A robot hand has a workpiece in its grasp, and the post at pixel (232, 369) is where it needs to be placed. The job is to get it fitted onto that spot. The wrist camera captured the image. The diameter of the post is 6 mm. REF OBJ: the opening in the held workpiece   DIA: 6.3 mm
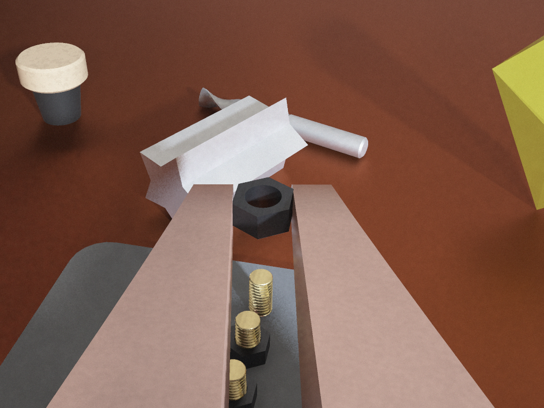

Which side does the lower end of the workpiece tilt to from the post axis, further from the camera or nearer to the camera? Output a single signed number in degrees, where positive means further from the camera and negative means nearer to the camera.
1
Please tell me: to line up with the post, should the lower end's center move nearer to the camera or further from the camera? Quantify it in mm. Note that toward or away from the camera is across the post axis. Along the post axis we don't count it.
further, 0.6 mm
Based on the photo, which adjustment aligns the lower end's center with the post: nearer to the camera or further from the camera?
further
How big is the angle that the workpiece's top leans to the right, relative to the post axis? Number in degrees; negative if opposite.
-1
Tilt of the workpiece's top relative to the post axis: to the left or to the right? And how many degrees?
left, 1°
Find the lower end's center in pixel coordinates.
(263, 219)
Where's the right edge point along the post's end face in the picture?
(246, 369)
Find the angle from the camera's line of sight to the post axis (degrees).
38°
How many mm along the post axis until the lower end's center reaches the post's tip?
41.4 mm
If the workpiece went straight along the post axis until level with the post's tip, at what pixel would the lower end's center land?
(260, 371)
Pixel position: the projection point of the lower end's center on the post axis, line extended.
(228, 217)
